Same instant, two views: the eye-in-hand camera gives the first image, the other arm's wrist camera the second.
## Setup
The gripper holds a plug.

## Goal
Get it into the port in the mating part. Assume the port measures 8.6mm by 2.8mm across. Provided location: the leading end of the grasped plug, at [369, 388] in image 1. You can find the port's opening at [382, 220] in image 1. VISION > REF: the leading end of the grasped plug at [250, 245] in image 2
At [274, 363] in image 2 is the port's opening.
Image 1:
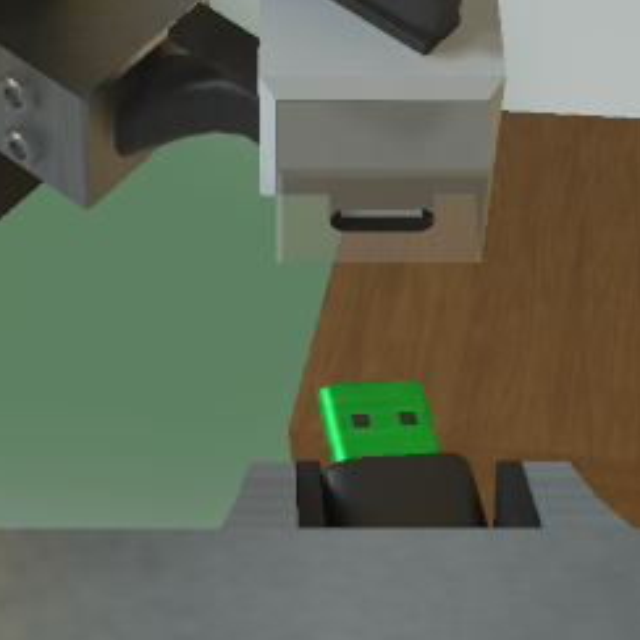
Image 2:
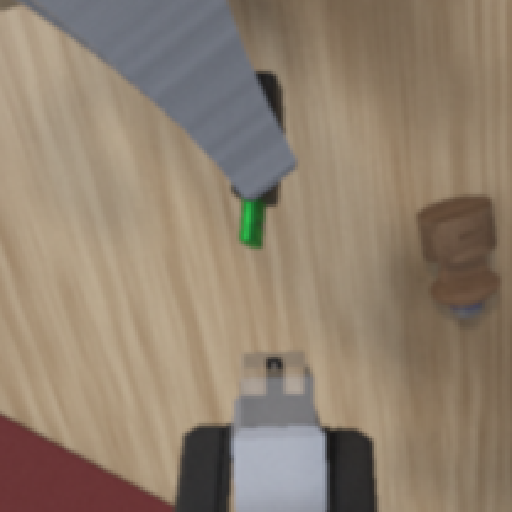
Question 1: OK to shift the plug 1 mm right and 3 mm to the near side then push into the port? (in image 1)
Not yet. That move goes the wrong way. Swing the plug's rear end 10 degrees left and 8 degrees to the near side, pivoting on its tip. Roll it 14 degrees counterclockwise, as seen from its rear end. Shift the plug 1 mm right and 3 mm to the far side. Then guide it straight in.
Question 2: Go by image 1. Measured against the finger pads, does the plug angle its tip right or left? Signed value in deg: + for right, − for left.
-11
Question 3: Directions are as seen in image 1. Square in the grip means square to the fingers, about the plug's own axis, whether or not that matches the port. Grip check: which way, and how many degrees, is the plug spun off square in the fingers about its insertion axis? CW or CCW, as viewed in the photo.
CW 15°
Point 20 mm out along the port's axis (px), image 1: [391, 421]
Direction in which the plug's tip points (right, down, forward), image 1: [-0.19, -0.87, 0.46]
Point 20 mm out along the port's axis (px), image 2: [270, 239]
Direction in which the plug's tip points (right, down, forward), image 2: [-0.09, 0.99, 0.08]
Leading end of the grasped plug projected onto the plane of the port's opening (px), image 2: [255, 366]
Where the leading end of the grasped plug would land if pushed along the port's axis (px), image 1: [362, 194]
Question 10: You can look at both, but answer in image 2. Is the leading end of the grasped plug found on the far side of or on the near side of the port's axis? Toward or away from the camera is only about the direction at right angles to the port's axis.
Near side
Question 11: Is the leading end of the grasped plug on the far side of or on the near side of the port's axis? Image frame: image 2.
Near side
